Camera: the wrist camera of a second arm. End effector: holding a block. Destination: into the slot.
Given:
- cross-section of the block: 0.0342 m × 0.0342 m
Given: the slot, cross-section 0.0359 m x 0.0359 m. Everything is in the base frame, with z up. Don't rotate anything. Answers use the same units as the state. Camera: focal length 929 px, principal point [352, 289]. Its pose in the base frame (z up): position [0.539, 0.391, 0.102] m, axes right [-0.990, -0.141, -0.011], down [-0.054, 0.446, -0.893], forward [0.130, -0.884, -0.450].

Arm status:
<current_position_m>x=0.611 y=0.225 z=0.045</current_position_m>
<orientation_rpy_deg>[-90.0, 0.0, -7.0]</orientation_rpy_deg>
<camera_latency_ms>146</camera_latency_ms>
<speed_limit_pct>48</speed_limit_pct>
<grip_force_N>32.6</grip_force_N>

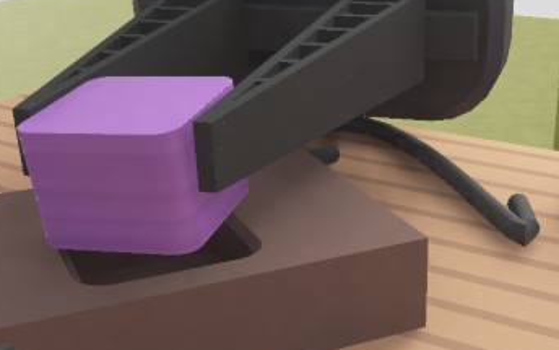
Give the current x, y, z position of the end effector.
x=0.611 y=0.225 z=0.045
